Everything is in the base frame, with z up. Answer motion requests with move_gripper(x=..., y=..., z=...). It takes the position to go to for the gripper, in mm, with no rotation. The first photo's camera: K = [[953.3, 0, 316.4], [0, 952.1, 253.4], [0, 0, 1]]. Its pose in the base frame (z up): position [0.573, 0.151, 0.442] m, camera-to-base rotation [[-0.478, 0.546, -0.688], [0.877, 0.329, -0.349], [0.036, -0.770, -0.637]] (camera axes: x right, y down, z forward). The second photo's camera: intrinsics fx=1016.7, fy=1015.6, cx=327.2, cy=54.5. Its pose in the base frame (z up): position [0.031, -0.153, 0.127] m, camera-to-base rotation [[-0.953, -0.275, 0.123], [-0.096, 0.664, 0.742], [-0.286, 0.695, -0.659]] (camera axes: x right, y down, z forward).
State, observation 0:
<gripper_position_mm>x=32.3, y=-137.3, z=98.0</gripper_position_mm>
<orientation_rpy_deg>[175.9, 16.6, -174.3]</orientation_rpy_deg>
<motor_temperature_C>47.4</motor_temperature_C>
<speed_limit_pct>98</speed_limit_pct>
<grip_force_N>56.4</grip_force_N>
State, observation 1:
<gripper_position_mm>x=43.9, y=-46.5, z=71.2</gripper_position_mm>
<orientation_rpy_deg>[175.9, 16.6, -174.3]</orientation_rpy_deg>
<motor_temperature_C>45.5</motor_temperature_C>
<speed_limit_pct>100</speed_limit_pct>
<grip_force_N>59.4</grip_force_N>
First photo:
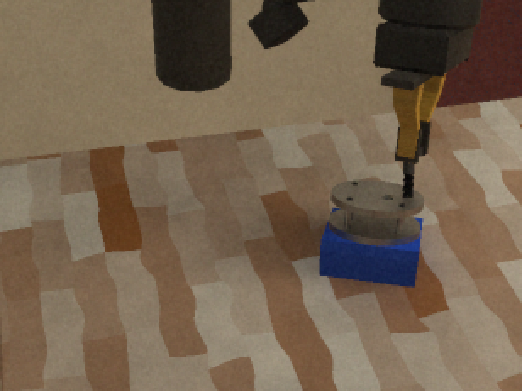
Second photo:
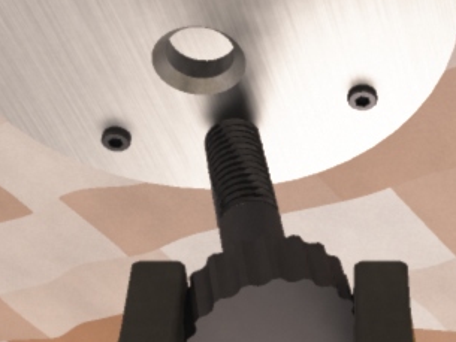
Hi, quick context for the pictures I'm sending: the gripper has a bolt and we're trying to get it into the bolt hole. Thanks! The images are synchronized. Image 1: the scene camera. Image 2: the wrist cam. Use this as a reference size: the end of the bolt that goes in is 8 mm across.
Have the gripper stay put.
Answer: move_gripper(x=43.9, y=-46.5, z=71.2)

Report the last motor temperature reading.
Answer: 45.5 C

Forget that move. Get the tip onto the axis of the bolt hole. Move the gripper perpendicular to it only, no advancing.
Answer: move_gripper(x=48.8, y=-59.6, z=71.3)
